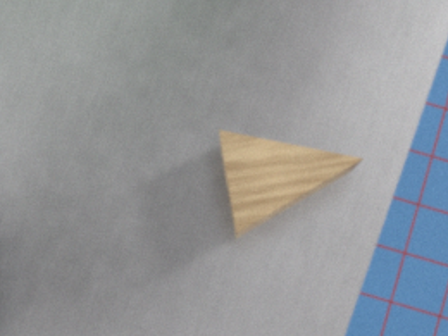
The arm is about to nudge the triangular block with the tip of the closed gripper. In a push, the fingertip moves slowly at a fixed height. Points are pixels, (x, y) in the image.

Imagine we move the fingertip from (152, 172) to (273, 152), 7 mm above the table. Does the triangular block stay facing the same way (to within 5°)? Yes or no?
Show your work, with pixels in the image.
In the image, it goes mostly right.
The center of mass is at (271, 179). Projected to the push's height, it's at (269, 183).
The push's line passes above the center of mass.
Pushing right, above the center of mass, turns it clockwise.
Answer: No
